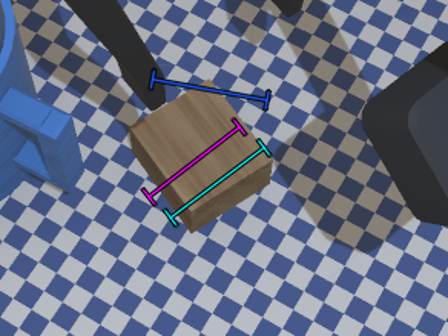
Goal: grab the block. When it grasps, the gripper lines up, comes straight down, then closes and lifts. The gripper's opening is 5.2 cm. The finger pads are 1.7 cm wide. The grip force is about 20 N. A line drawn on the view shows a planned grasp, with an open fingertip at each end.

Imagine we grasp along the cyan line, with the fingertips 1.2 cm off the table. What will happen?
It's held firmly, and lifts cleanly.
